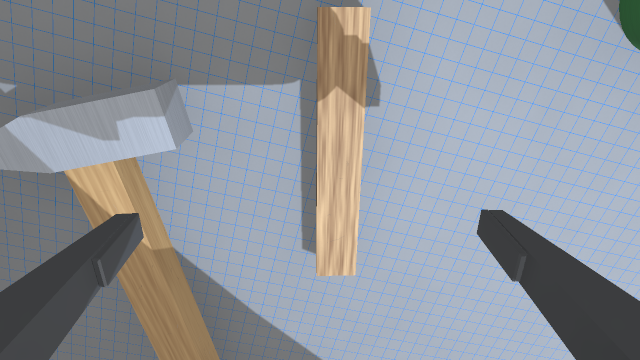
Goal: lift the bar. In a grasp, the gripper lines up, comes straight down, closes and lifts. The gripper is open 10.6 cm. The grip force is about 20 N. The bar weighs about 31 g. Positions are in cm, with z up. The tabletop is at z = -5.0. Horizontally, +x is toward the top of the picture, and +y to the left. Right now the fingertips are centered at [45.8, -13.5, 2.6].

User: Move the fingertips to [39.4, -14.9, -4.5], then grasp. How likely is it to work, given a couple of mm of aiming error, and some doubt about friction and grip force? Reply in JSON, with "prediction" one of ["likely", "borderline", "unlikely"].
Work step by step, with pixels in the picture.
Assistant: Open fingertips: [242, 258] and [433, 255]
Their height above the table: 0.5 cm
Way in: clear.
The fingers overlap it by 1.4 cm from their tips.
Width at the pads: 2.0 cm
Once gripped, the pads press on it head-on.
Weight: about 31 g
Center of mass: [338, 154], 6.2 cm horizontally from the middle of where it's gripped
The pads can hold that.
Answer: {"prediction": "likely"}

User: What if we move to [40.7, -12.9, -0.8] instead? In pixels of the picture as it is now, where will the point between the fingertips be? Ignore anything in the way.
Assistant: [300, 282]

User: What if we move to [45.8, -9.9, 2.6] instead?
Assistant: [197, 224]
